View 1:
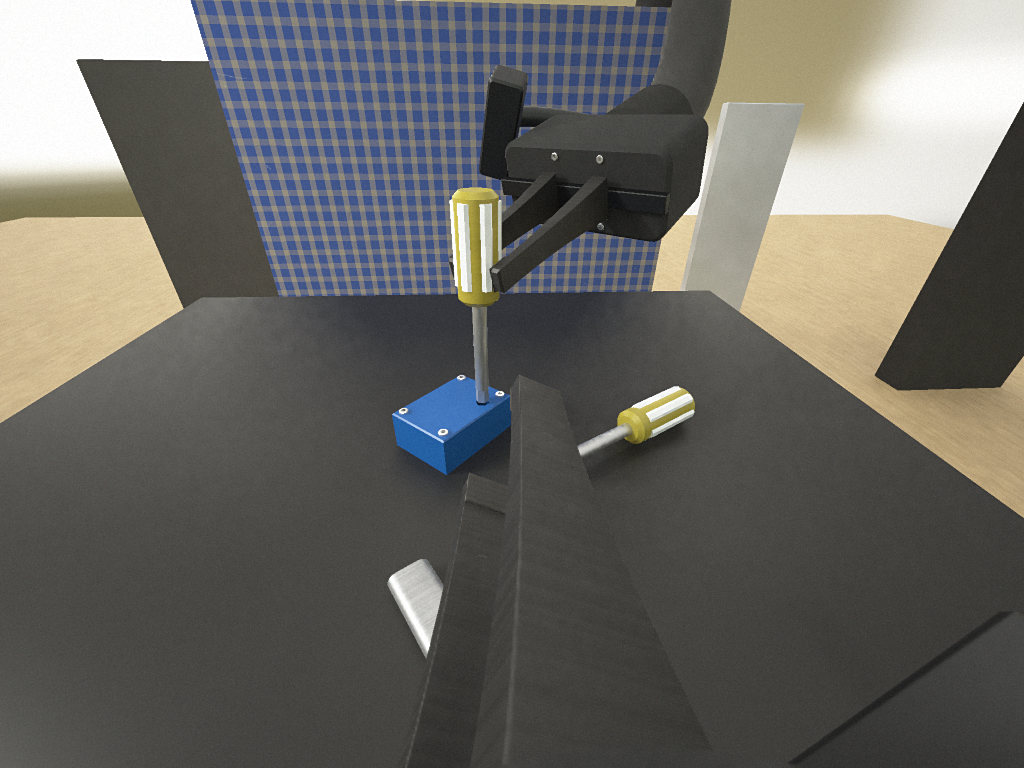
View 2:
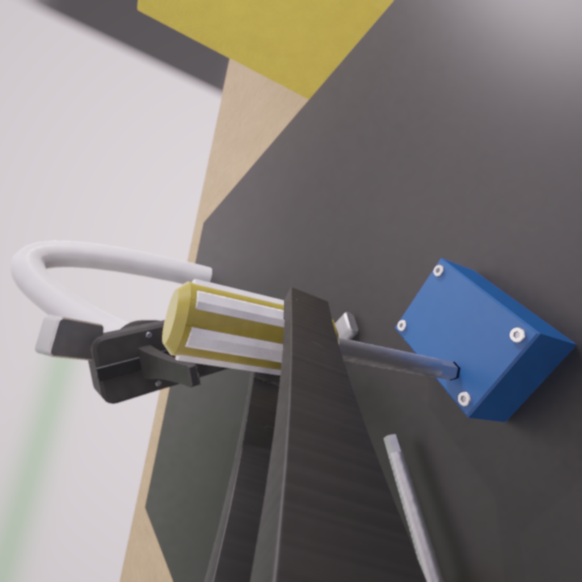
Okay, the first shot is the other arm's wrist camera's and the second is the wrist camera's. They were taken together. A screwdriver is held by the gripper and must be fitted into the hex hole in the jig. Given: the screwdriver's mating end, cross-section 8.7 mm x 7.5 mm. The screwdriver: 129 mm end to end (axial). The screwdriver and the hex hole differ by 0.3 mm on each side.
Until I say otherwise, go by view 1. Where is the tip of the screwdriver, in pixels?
(482, 400)
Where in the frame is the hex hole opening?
(482, 402)
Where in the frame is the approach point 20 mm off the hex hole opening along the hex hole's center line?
(481, 376)
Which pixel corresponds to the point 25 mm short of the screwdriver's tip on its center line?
(481, 368)
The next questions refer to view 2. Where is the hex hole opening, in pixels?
(452, 371)
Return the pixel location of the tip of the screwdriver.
(450, 370)
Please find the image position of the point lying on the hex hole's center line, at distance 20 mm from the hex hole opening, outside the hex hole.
(421, 364)
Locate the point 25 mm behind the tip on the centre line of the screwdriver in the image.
(411, 363)
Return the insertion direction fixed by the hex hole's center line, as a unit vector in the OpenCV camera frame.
[0.87, 0.23, 0.43]
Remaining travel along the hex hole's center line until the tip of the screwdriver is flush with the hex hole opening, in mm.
1.4 mm
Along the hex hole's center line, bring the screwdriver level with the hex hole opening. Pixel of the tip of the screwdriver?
(452, 371)
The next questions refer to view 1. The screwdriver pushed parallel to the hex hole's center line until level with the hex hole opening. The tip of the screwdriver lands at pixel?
(482, 402)
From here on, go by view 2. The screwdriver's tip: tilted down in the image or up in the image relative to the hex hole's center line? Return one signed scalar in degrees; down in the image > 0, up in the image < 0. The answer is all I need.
-0.1
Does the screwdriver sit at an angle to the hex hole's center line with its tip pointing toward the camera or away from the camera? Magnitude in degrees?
Toward, 0.3°
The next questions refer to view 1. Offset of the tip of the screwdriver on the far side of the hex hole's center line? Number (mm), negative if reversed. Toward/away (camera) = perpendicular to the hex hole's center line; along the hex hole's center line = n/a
0.2
